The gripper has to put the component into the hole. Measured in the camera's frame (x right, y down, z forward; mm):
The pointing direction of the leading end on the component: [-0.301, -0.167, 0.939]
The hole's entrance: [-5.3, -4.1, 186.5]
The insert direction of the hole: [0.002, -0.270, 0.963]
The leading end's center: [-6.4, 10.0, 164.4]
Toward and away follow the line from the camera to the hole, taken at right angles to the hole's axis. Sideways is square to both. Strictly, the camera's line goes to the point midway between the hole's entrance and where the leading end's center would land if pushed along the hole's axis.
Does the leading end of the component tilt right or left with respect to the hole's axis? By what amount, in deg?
Left, 17°
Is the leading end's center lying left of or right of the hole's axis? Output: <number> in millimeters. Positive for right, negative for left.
-0.1
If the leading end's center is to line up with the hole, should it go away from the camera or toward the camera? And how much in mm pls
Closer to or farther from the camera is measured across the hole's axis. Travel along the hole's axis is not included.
Toward, 7.7 mm
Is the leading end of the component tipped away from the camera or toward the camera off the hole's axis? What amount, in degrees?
Away, 8°
